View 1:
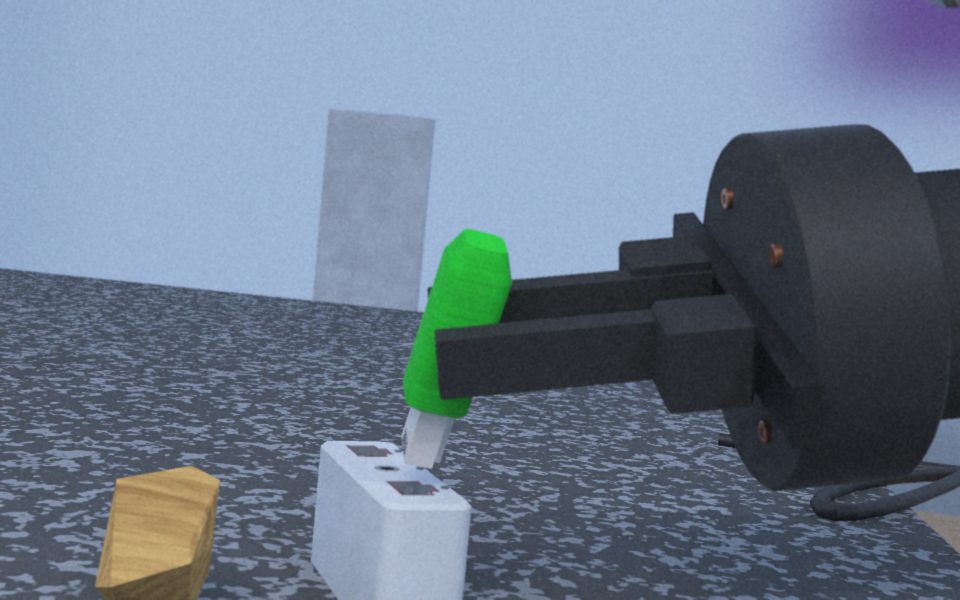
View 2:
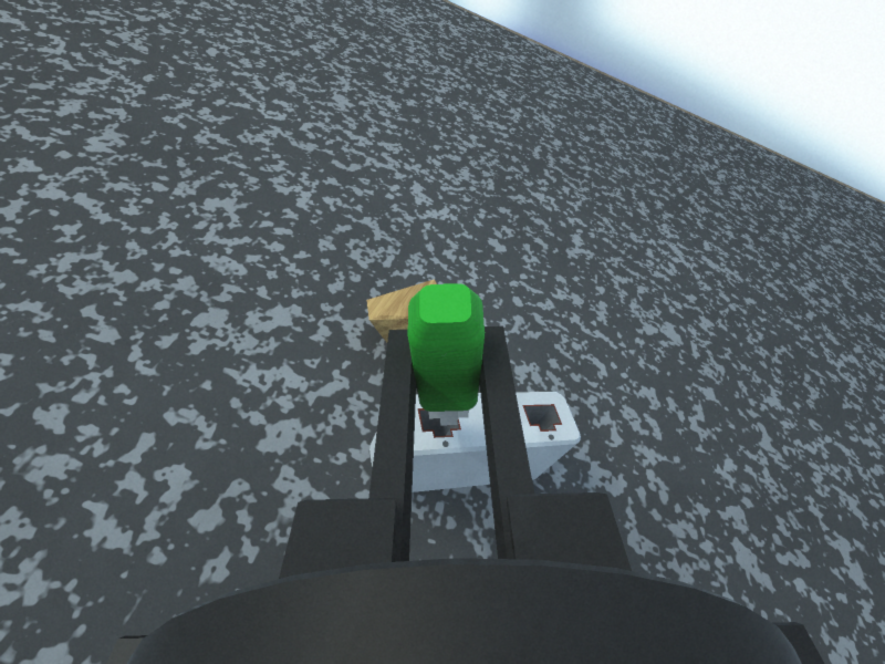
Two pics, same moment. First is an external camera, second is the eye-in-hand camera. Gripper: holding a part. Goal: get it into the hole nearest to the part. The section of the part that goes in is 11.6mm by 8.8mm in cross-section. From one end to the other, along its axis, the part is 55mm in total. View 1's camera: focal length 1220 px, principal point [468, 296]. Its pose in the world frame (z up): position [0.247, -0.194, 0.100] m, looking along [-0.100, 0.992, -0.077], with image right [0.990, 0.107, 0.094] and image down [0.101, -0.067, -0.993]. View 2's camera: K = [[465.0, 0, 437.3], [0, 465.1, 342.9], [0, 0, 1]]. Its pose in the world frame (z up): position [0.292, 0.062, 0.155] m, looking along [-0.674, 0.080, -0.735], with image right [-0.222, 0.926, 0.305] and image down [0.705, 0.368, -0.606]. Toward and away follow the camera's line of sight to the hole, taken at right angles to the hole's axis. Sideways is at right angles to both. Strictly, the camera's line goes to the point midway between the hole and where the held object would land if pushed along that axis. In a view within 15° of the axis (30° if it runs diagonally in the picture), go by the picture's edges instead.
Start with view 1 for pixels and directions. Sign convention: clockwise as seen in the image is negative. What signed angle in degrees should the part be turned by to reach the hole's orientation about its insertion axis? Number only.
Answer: 10

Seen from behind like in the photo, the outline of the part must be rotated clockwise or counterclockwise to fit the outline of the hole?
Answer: counterclockwise

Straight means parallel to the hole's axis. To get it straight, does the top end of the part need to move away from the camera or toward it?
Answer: Away

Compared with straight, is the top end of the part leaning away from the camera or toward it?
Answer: Toward

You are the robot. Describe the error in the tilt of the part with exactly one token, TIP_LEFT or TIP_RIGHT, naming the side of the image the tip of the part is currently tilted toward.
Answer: TIP_LEFT

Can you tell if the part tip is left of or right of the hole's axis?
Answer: Right
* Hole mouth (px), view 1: [410, 488]
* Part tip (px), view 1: [416, 452]
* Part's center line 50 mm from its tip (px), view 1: [479, 260]
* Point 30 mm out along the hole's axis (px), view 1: [421, 360]
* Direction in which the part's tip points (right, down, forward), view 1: [-0.29, 0.88, 0.38]
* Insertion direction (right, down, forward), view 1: [-0.09, 0.99, 0.08]
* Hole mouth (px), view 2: [439, 419]
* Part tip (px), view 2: [448, 408]
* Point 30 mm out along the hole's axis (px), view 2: [473, 364]
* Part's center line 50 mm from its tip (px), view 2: [445, 316]
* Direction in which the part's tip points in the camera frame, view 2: [0.03, 0.50, 0.86]
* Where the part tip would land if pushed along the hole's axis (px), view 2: [440, 421]
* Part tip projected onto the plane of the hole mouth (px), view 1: [412, 488]
